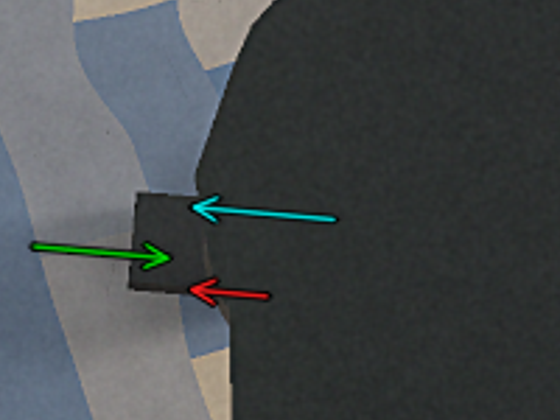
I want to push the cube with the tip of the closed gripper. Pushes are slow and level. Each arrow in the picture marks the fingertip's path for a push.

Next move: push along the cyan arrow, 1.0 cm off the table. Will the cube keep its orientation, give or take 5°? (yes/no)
no
